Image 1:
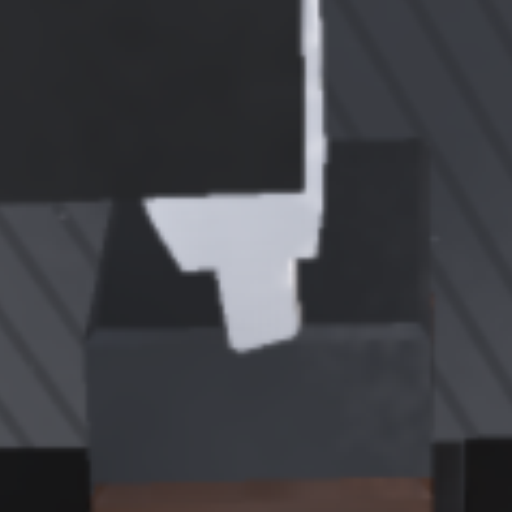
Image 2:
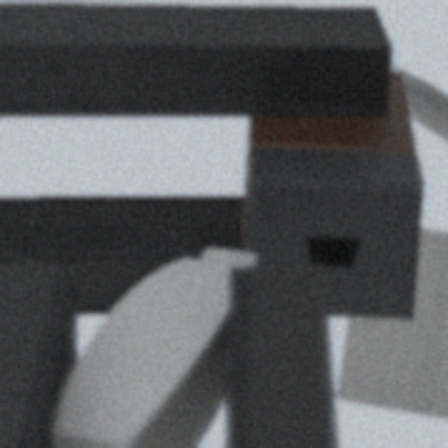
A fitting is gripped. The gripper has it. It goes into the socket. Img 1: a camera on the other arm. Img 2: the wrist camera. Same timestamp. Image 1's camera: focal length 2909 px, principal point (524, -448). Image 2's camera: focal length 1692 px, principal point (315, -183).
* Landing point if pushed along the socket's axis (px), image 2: (234, 254)
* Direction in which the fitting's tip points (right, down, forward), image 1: [0.07, 0.83, 0.55]
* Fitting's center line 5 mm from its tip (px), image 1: (249, 210)
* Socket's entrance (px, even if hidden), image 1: (266, 228)
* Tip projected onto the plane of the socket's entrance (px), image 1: (268, 346)
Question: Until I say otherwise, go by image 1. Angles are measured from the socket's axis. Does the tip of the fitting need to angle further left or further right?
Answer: Further left
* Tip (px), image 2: (234, 262)
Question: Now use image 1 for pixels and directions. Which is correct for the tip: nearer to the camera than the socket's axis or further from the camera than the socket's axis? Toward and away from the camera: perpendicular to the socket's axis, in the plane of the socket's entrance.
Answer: Nearer
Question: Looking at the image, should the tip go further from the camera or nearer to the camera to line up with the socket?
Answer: Further
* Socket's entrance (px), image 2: (333, 252)
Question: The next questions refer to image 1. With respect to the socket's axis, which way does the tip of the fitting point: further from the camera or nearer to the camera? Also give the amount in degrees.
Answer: 16° further
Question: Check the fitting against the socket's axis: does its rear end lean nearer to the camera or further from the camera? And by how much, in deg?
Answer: 16° nearer
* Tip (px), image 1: (266, 312)
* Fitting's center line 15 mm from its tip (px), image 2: (175, 348)
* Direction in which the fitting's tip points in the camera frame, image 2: [0.24, -0.15, 0.96]
